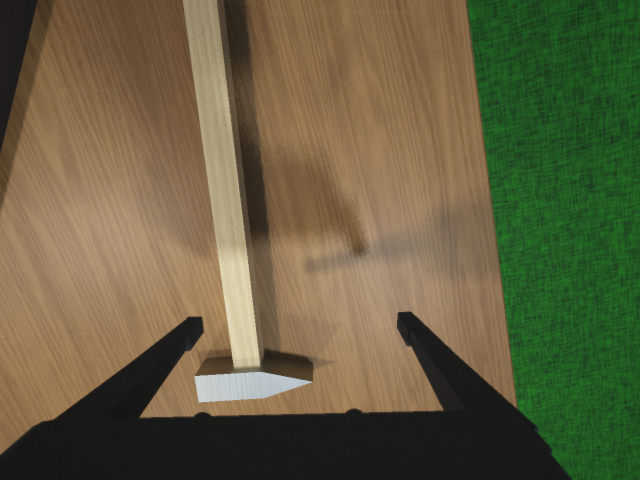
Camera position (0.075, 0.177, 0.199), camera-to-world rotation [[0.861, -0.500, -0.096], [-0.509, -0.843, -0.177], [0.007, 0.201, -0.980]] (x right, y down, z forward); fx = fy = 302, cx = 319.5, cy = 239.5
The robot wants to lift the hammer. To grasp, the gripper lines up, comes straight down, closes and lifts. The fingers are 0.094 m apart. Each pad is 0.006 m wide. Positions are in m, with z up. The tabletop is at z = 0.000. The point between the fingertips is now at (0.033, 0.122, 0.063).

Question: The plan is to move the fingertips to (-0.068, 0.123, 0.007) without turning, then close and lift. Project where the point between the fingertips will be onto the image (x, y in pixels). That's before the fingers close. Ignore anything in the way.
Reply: (180, 352)

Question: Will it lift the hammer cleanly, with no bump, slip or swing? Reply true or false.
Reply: false

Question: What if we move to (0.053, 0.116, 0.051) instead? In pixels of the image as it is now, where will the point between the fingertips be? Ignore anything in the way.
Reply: (341, 301)

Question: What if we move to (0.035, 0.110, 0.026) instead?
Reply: (317, 308)

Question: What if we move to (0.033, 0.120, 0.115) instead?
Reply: (294, 403)

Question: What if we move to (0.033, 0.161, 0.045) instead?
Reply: (264, 247)

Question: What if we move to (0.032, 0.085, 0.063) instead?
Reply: (337, 380)

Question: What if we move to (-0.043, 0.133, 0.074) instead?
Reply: (148, 392)

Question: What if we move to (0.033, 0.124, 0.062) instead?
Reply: (299, 319)

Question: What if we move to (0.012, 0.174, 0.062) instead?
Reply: (205, 255)
